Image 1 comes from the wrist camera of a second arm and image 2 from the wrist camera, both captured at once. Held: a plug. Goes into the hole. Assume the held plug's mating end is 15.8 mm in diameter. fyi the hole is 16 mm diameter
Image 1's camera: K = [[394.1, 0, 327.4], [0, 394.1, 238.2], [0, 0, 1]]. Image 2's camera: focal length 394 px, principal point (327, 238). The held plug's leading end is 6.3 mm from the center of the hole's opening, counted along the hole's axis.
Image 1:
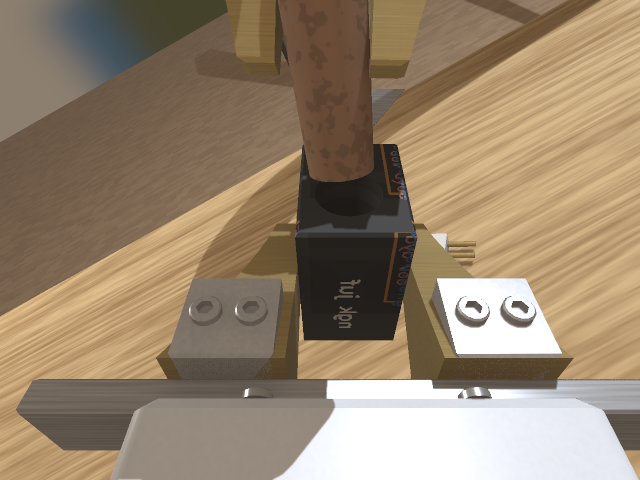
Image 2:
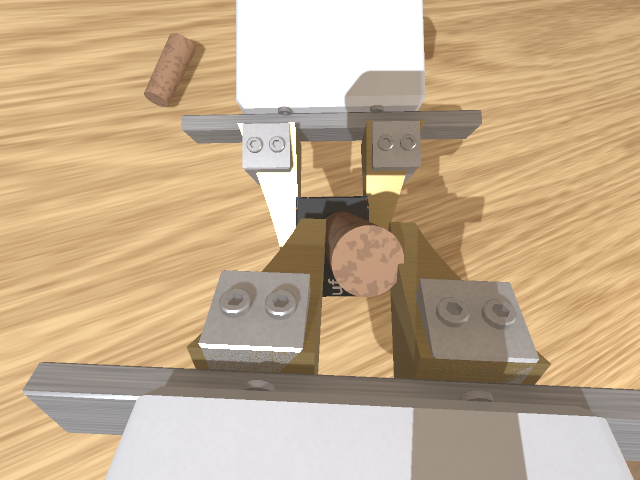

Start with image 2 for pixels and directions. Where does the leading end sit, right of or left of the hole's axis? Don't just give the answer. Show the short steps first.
Leading end at (341, 233), hole at (335, 234)
Gap along the axis ≈ 6.3 mm
Pushed straight in, it lands at (341, 235)
Its miss has a component of 5.3 px right
Scale that way ≈ 2.88 px/mm
Offset = 5.3 / 2.88 = 1.8 mm
=> right
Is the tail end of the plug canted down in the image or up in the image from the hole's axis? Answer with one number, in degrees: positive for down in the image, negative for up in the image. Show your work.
Leading end at (341, 233)
30 mm back along its center line: (358, 251)
If it were straight, that would be at (343, 217)
The difference has a component of 32.8 px down in the image
At about 3.88 px/mm, that's 32.8 / 3.88 = 8.5 mm
Its tail end leans asin(8.5 / 30) = 16° that way, so its leading end points up in the image
=> 16
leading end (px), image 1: (341, 169)
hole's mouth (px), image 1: (348, 192)
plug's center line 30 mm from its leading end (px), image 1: (324, 15)
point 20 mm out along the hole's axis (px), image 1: (352, 113)
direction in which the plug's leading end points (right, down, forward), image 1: [0.12, 0.86, 0.49]
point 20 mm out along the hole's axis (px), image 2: (336, 226)
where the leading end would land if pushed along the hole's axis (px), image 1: (340, 191)
